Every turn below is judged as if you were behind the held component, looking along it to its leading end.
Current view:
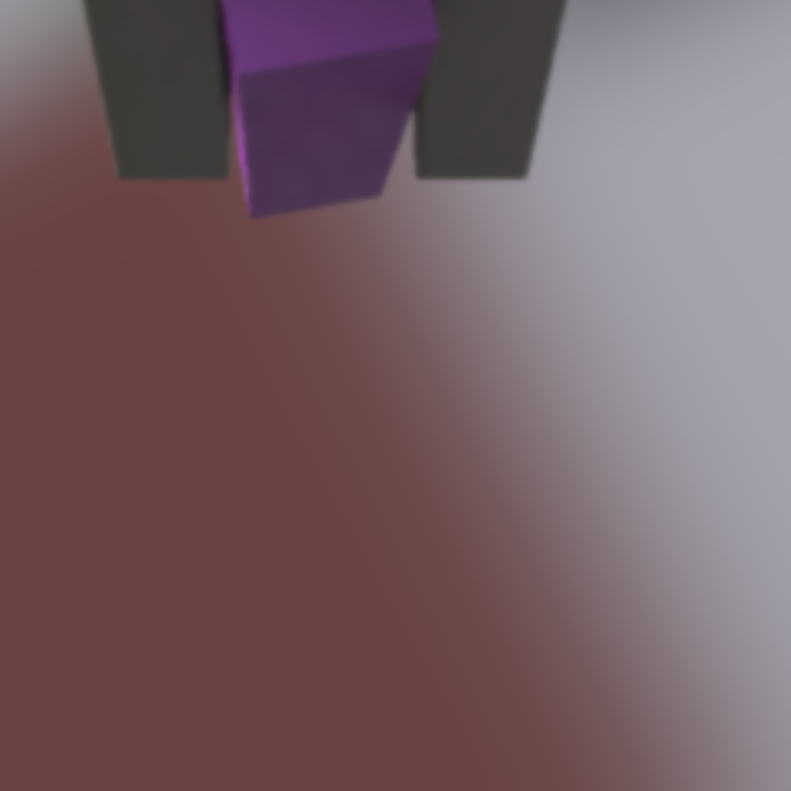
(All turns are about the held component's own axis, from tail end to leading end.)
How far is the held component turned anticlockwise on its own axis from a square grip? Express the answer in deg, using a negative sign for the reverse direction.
10.1
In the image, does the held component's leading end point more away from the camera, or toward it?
away
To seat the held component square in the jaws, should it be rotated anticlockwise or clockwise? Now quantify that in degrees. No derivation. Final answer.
10.1 degrees clockwise
